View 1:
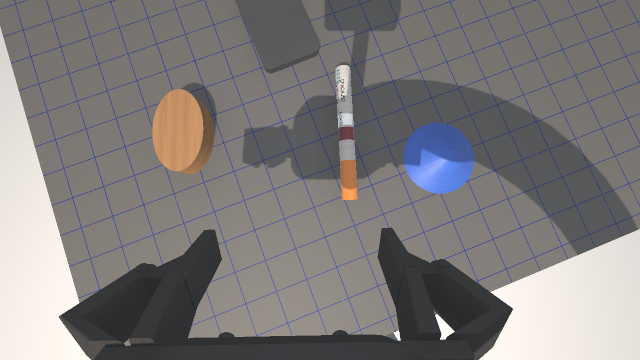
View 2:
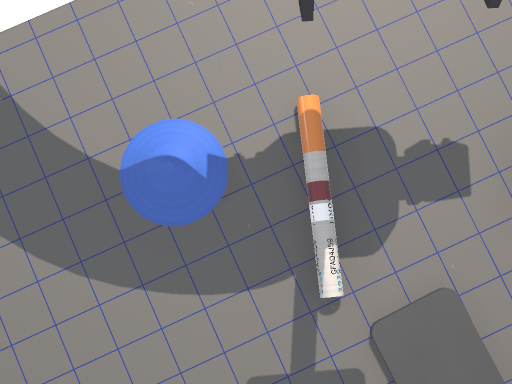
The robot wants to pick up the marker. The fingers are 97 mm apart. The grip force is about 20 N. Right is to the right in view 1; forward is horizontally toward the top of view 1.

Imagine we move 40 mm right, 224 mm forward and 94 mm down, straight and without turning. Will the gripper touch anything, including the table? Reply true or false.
true

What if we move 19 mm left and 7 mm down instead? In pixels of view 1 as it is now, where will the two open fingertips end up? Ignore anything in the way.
(193, 243) and (347, 241)

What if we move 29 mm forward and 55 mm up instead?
(159, 194) and (417, 191)

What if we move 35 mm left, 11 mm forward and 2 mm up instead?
(157, 227) and (321, 225)

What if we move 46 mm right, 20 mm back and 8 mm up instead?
(294, 284) and (465, 282)
